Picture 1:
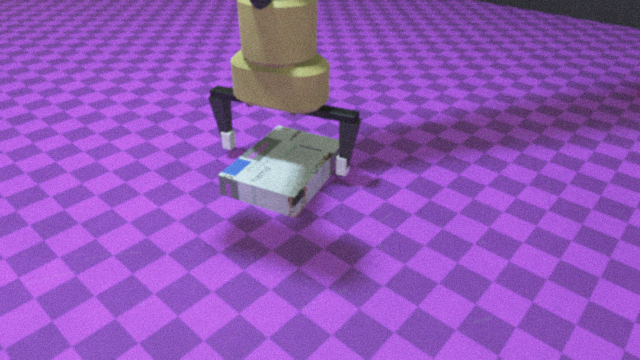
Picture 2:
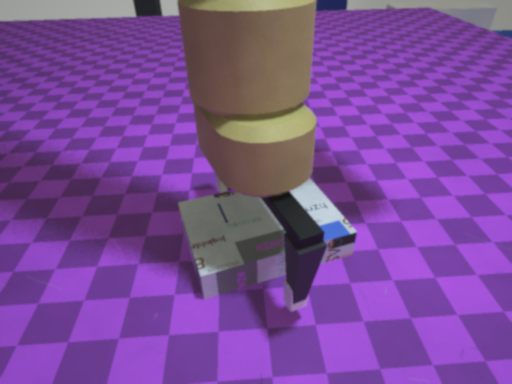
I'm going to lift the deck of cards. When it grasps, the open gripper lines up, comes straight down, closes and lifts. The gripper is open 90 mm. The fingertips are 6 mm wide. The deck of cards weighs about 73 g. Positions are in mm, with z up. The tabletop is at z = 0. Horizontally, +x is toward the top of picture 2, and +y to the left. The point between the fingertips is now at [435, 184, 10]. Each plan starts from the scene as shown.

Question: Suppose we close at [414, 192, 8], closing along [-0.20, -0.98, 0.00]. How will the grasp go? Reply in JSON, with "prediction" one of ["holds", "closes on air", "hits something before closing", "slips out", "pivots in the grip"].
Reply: {"prediction": "slips out"}

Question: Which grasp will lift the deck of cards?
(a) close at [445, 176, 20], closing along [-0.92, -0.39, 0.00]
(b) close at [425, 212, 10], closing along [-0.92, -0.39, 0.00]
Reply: (b)

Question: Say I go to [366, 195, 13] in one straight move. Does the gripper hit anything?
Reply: Yes

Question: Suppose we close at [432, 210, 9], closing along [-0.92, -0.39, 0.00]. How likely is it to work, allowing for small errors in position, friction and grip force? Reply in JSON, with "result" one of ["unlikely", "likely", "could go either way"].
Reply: {"result": "likely"}

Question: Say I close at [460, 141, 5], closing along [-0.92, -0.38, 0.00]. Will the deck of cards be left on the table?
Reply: No.

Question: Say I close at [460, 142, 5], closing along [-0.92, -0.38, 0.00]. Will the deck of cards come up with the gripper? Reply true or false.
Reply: true

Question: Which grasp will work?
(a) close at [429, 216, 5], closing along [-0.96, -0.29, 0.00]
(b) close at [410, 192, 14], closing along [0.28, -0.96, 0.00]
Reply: (a)

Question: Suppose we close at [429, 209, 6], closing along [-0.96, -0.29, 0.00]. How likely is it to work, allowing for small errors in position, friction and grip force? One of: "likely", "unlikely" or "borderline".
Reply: likely

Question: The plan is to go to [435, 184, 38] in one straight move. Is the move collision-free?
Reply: Yes.

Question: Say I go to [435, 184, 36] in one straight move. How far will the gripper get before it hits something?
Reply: All the way
